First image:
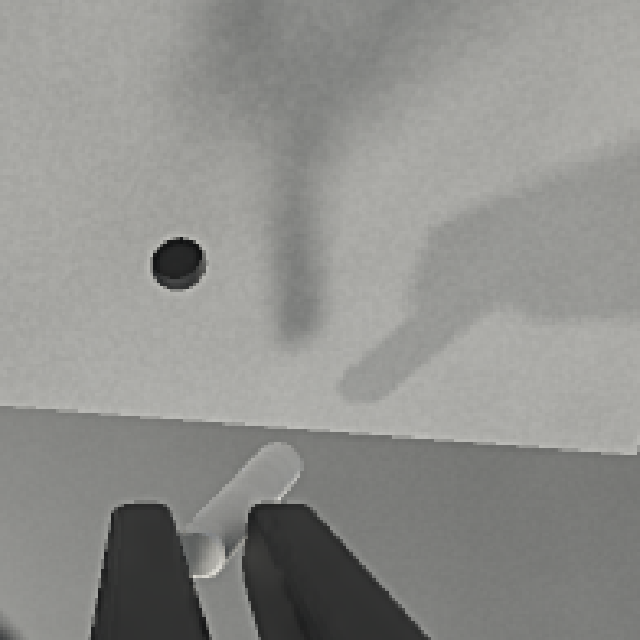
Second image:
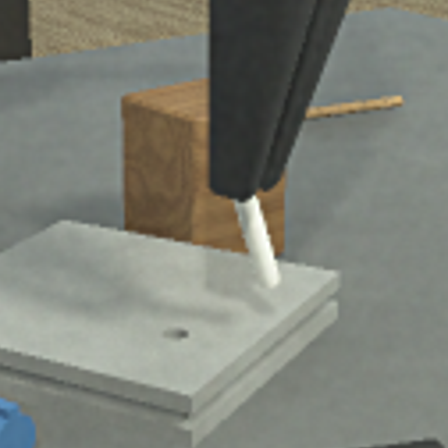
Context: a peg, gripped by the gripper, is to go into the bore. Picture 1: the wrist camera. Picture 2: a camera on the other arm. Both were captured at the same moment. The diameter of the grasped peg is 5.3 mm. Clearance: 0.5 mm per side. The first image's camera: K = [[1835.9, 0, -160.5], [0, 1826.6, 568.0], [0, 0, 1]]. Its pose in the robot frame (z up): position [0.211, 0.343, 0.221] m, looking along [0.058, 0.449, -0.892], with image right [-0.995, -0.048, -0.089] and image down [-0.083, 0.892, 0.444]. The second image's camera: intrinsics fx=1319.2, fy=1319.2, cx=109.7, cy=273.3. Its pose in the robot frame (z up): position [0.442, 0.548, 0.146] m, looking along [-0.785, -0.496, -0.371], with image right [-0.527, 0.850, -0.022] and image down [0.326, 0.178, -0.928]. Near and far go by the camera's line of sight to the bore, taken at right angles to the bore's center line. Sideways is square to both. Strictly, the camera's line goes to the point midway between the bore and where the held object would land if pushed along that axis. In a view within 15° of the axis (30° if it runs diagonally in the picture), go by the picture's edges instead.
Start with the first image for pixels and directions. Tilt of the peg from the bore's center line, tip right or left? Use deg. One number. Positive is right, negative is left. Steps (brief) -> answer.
Tip at (279, 463)
30 mm back along its center line: (213, 536)
If it were straight, that would be at (316, 582)
The difference has a component of 86.0 px left
At about 10.32 px/mm, that's 86.0 / 10.32 = 8.3 mm
Its rear end leans asin(8.3 / 30) = 16° that way, so its tip points right
So: 16
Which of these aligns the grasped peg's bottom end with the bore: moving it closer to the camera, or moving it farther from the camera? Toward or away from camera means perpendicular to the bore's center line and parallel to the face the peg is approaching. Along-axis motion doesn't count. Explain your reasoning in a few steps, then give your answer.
The first image: tip at (279, 463), bore at (178, 264)
The second image: tip at (269, 282), bore at (175, 333)
Let g be the gap along the axis, d the offset away from the first image's camera, and s the offset to the right in the first image
s ≈ 4.6 mm
In the first image it looks 24.9 mm out along the axis: 0.3 g + 0.95 d - 0.03 s = 24.9
In the second image it looks 12.3 mm out along the axis: 0.91 g - 0.05 d + 0.41 s = 12.3
Solving: g = 12.7 mm, d = 22.4 mm
So: closer
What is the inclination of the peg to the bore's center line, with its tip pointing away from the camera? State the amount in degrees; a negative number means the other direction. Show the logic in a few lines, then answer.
Tip at (279, 463)
30 mm back along its center line: (213, 536)
If it were straight, that would be at (316, 582)
The difference has a component of 62.5 px closer to the camera
At about 8.95 px/mm, that's 62.5 / 8.95 = 7.0 mm
Its rear end leans asin(7.0 / 30) = 13° that way, so its tip points farther from the camera
So: 13
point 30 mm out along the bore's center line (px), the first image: (201, 351)
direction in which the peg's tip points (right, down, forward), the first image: [0.42, -0.29, 0.86]
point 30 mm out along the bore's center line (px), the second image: (174, 217)
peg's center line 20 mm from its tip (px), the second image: (249, 215)
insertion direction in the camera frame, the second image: [0.02, 0.93, 0.37]
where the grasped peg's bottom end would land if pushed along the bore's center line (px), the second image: (268, 330)
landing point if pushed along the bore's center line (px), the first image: (266, 422)
